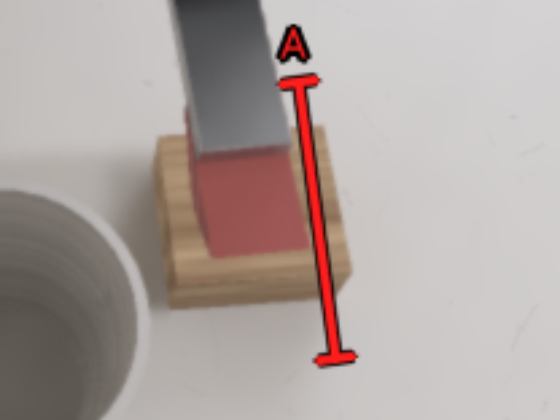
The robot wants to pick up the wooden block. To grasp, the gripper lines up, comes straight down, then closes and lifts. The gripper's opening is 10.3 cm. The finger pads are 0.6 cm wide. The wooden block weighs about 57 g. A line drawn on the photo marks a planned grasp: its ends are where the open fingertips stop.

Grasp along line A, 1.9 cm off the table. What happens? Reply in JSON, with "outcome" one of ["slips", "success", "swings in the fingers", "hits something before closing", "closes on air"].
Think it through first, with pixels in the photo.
Open fingertips: (298, 82) and (335, 358)
Way in: clear.
The fingers overlap it by 1.1 cm from their tips.
Width at the pads: 5.4 cm
Once gripped, the pads press on it head-on.
Weight: about 57 g
Center of mass: (246, 217), 2.4 cm horizontally from the middle of where it's gripped
The pads can hold that.
Answer: {"outcome": "success"}
